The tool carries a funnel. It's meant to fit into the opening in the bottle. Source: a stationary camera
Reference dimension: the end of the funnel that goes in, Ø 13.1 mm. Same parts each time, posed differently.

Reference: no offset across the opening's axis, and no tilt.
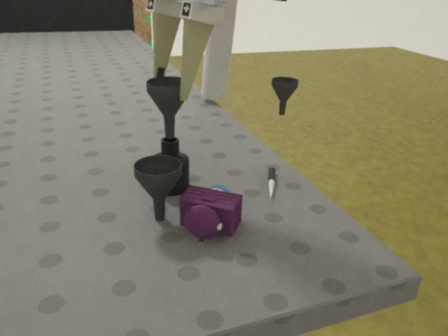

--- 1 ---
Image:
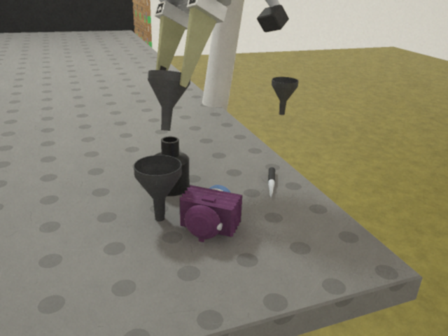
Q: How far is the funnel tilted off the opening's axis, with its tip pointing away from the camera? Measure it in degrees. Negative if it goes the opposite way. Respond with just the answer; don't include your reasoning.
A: -20
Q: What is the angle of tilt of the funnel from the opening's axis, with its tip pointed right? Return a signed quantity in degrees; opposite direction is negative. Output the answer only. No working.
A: -6
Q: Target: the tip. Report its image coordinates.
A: (165, 130)
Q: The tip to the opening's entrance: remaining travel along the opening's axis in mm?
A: 11.6 mm

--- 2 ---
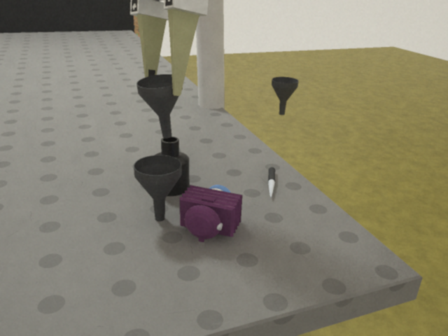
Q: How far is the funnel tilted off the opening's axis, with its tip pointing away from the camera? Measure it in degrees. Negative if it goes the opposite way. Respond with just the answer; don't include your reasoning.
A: 3
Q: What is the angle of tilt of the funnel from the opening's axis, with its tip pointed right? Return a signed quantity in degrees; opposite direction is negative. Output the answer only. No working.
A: 6
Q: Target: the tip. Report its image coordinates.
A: (167, 136)
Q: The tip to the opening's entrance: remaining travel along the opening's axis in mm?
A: 7.6 mm
